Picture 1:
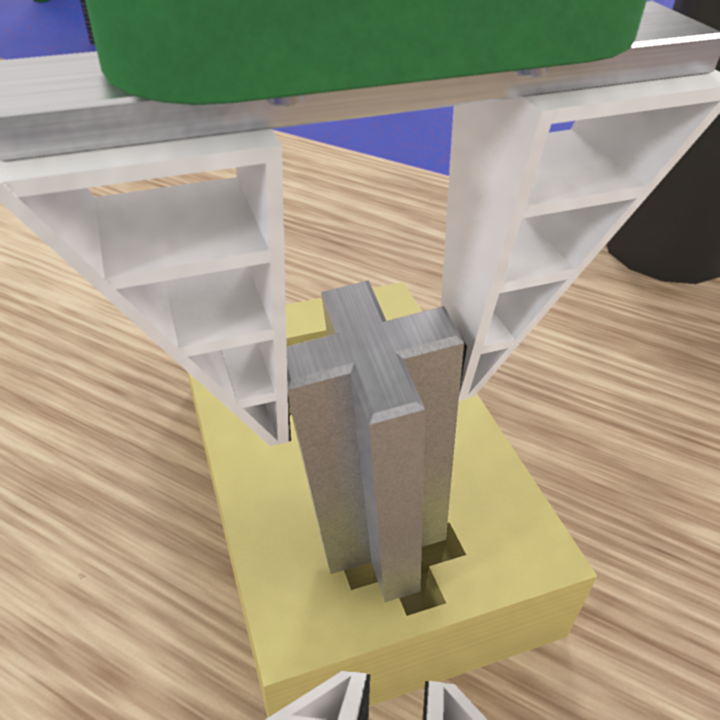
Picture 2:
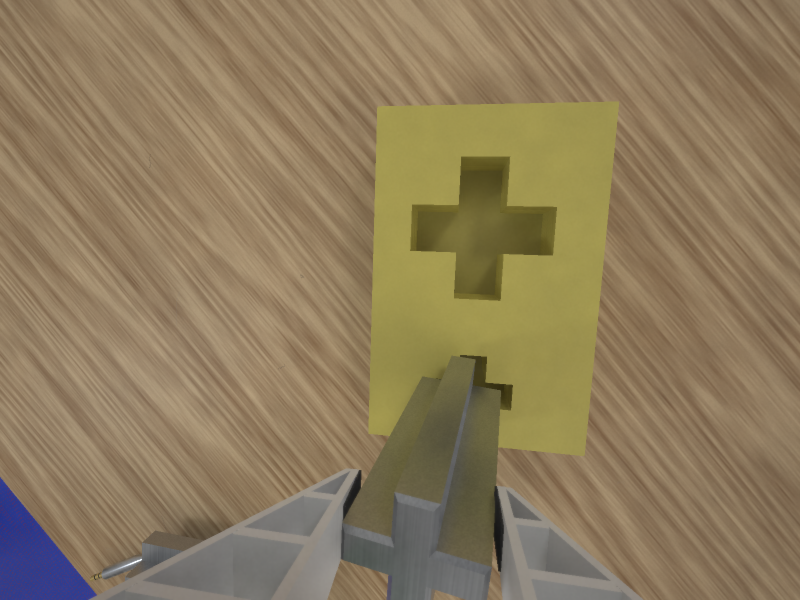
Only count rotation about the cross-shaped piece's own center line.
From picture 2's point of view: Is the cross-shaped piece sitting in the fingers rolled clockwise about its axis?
yes
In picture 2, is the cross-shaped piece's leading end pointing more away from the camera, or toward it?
away
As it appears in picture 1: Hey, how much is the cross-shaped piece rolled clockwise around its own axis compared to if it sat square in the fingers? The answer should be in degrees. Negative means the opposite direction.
2.7
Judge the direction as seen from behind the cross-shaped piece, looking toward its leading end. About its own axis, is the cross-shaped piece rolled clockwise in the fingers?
yes
